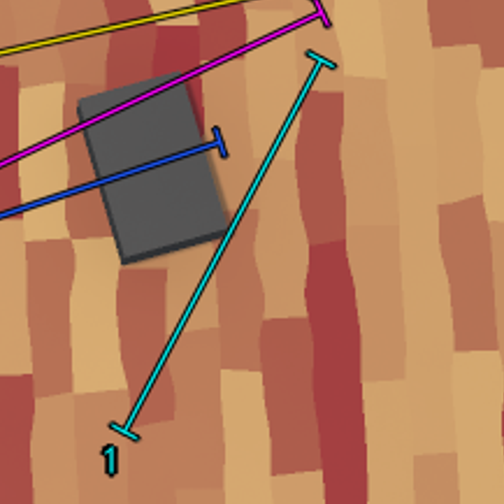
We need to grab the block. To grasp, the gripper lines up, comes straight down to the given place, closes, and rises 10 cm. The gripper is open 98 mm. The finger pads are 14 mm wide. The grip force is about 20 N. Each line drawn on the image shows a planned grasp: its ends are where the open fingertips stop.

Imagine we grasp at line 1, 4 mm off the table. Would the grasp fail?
Yes
